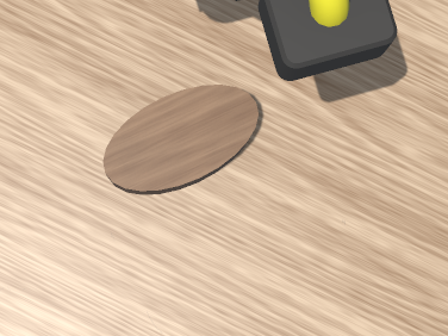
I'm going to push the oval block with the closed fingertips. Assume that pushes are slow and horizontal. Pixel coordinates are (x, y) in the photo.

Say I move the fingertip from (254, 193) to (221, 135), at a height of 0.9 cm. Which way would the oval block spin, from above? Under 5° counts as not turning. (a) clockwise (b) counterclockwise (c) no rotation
b

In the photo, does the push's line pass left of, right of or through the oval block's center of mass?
Right of it
